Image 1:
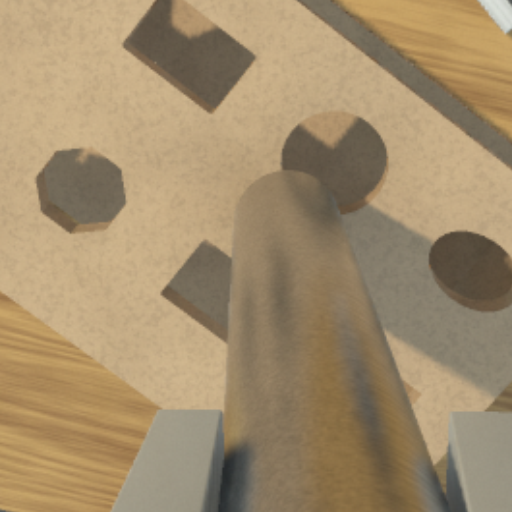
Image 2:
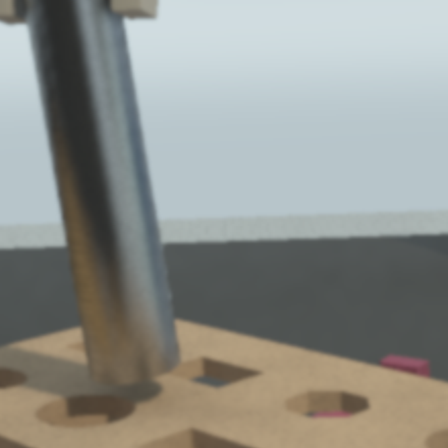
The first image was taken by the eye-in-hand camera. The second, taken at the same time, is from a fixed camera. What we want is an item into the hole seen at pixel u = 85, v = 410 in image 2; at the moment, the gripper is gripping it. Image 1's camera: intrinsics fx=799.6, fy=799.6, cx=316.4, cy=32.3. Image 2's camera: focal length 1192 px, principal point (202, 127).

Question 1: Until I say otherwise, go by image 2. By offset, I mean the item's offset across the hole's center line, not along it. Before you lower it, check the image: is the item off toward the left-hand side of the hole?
No
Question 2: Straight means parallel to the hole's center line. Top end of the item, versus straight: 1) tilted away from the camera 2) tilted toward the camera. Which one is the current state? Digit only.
2
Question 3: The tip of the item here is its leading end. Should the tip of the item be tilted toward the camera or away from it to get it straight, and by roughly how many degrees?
Toward the camera, 2.2°
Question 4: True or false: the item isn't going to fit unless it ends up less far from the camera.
True
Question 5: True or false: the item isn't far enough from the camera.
False
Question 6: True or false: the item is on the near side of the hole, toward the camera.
False
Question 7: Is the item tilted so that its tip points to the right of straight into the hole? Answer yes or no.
yes
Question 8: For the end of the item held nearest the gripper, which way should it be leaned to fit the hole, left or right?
right
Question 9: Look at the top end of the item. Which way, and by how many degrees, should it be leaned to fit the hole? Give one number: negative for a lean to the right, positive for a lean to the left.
-7.2°
